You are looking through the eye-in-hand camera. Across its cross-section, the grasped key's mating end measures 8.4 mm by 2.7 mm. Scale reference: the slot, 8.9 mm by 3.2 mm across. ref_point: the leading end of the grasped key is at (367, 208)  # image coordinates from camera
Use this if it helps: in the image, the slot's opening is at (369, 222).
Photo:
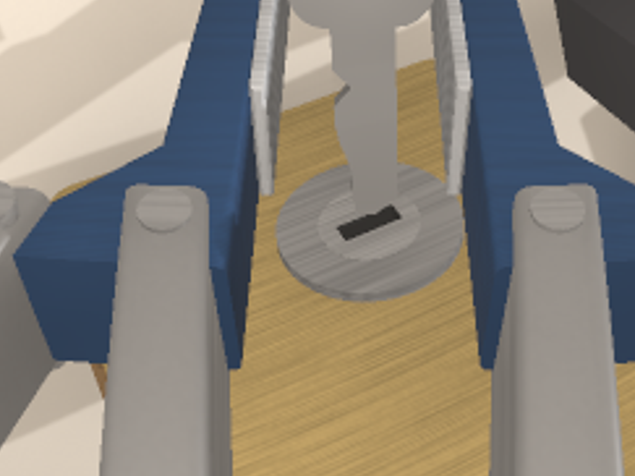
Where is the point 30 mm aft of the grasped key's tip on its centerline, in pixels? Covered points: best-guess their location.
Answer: (361, 7)
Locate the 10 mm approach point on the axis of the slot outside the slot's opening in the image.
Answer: (363, 170)
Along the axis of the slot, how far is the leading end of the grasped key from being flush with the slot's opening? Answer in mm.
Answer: 2.6 mm
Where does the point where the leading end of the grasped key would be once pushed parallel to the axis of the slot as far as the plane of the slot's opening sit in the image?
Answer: (368, 221)
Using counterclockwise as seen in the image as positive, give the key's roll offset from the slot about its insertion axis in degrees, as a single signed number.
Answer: -27
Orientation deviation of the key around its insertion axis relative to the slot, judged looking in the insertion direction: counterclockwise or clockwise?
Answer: clockwise
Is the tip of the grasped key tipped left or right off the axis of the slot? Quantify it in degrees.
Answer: Left, 3°
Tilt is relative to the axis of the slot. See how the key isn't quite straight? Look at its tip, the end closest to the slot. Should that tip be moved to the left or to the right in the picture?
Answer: Right
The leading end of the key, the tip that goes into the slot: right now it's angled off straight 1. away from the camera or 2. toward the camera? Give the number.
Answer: 2
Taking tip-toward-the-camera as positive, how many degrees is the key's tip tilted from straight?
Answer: 10 degrees
